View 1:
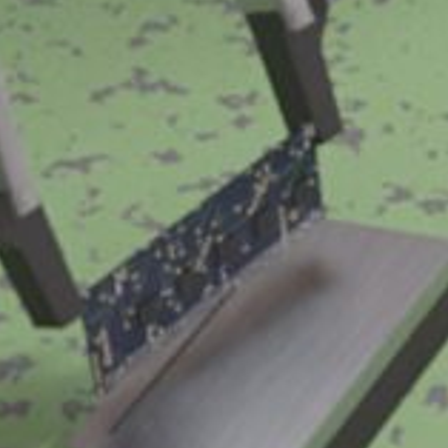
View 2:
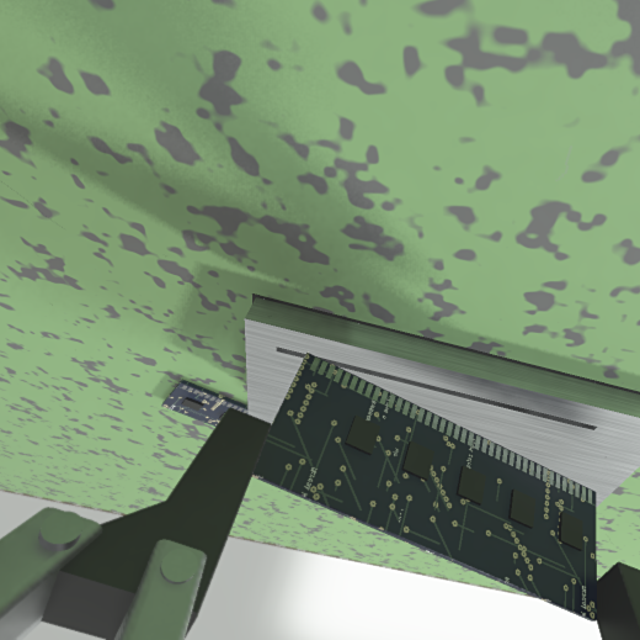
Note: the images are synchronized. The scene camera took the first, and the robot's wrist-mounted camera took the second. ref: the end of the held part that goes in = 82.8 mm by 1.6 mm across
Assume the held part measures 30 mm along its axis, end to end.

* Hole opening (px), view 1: (191,338)
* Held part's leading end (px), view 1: (213,303)
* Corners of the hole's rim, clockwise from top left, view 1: (260,252), (267,253), (115,431), (108,429)
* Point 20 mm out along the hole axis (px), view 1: (180,271)
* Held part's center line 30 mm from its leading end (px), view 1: (198,206)
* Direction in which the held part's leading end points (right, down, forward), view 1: [0.19, 0.69, 0.70]
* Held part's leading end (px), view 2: (458,426)
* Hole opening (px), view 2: (438,389)
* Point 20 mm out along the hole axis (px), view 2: (427,462)
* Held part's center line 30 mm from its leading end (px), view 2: (433,552)
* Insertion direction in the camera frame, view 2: [0.14, -0.68, 0.72]
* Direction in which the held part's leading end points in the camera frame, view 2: [0.21, -0.68, 0.70]
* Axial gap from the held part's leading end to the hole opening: 7 mm
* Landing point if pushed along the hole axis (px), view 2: (461,403)
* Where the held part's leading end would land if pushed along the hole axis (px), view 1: (216,325)
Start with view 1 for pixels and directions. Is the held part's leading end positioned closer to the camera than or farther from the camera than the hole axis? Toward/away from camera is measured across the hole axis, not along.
Farther
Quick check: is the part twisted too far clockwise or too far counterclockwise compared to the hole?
clockwise
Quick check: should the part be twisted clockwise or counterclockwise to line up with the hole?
counterclockwise
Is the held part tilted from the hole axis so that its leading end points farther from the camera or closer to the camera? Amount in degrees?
Farther, 5 deg
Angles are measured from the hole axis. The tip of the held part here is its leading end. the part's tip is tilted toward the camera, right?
no
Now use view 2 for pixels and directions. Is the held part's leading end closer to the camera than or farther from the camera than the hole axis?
Farther
